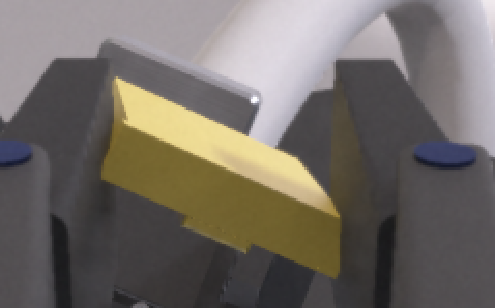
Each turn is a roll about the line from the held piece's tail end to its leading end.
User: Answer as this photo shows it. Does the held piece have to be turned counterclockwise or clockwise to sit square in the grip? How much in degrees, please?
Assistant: counterclockwise, 26 degrees
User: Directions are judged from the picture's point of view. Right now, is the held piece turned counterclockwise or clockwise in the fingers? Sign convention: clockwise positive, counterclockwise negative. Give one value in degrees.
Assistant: +26
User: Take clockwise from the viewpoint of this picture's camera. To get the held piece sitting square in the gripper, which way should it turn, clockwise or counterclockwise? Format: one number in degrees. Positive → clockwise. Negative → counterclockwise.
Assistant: -26
